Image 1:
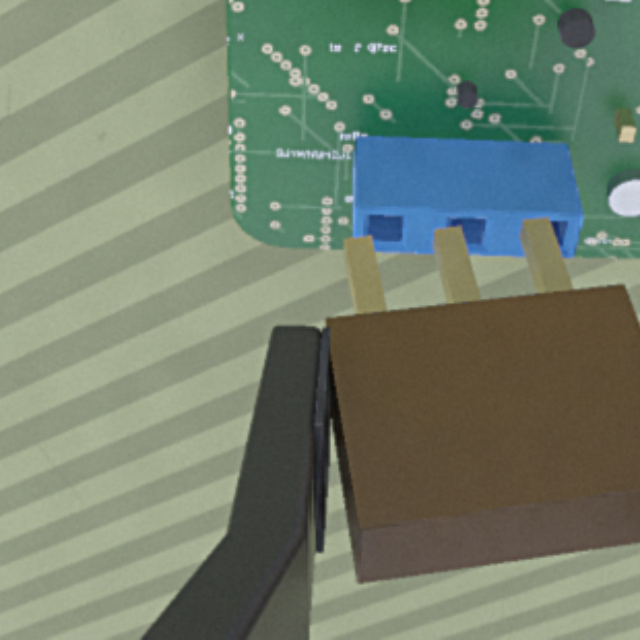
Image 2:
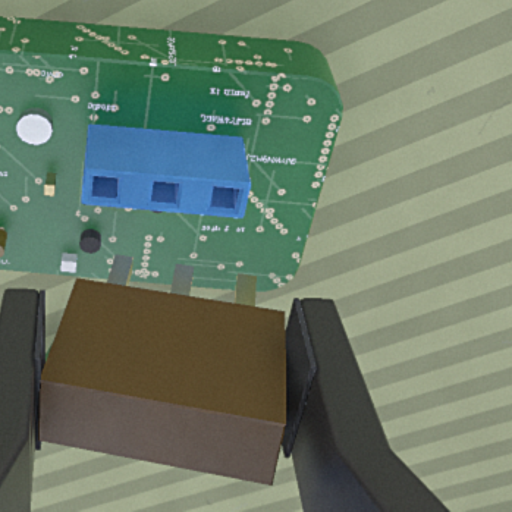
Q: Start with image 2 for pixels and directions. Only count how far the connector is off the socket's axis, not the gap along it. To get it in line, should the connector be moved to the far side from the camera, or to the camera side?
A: To the camera side, 10.7 mm.

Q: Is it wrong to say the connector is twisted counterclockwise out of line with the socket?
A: No

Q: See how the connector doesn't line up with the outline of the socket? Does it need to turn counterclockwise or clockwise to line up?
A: clockwise

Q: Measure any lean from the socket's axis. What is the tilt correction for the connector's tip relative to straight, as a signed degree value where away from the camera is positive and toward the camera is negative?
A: -8°

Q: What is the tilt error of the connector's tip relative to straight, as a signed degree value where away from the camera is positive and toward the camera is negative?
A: +8°

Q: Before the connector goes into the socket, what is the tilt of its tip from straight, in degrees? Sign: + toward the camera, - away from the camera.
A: -8°

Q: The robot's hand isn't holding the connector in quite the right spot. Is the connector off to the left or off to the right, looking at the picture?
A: It's off to the right.

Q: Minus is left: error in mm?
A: 3.1 mm

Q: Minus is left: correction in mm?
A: -3.1 mm

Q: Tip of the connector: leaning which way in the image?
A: Right
